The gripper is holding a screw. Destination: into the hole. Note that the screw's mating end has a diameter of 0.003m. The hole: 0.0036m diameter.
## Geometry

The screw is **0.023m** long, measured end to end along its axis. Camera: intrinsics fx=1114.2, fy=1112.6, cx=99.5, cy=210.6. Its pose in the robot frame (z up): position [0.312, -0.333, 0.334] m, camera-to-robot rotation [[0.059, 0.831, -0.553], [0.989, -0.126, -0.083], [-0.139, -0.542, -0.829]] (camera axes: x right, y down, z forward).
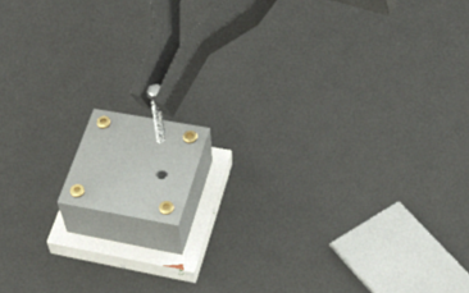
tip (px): [161, 139]
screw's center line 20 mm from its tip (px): [155, 95]
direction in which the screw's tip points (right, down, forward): [0.13, 0.65, 0.75]
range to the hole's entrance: 37.6 cm
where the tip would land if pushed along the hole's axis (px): [165, 168]
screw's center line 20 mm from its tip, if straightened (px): [155, 101]

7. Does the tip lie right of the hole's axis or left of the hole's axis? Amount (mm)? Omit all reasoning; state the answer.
right, 2 mm

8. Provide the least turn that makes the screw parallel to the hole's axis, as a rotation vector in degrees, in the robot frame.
[1, 8, 0]

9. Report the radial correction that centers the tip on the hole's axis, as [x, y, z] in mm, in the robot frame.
[2.3, -1.5, 0.0]

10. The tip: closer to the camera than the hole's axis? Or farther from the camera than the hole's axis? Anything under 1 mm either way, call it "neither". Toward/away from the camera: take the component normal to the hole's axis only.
farther

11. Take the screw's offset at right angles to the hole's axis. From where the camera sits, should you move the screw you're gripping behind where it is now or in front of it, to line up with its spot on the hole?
In front

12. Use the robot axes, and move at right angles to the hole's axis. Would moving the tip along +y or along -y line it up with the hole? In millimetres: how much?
-y, 1 mm

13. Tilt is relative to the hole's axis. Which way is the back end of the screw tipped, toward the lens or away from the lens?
Away from the lens

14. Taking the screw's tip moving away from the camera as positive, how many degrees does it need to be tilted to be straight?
8°
